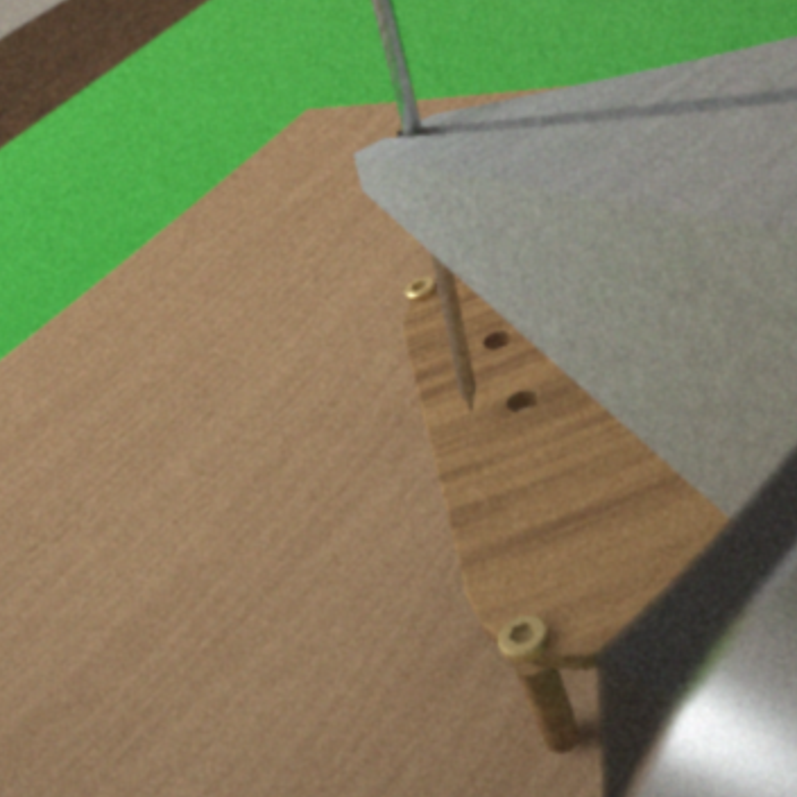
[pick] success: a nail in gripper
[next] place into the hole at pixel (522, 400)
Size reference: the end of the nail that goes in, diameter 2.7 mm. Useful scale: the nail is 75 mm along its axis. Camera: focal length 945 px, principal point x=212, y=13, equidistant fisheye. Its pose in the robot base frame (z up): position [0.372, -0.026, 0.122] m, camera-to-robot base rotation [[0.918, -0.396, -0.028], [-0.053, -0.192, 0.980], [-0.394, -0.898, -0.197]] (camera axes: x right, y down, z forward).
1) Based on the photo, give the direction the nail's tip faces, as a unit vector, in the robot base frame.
[-0.14, -0.06, -0.99]
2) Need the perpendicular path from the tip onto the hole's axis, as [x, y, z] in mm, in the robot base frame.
[7.7, -1.1, 0.0]
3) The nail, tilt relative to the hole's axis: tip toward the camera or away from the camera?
toward
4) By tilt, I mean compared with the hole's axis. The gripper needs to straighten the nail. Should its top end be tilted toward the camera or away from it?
toward
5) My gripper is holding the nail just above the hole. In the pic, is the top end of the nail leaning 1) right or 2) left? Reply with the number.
1
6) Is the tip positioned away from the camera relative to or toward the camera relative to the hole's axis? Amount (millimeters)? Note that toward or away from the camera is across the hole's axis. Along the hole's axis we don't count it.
0 mm
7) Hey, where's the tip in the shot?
x=471, y=409
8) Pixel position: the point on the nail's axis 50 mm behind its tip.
x=406, y=102
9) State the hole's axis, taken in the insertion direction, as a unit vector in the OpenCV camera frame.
[0.39, 0.90, 0.20]
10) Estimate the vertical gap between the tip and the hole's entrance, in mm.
2 mm
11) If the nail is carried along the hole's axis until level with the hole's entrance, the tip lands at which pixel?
x=474, y=417
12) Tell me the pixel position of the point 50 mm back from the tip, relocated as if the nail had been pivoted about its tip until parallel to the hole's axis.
x=361, y=126
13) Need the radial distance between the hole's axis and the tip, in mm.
8 mm
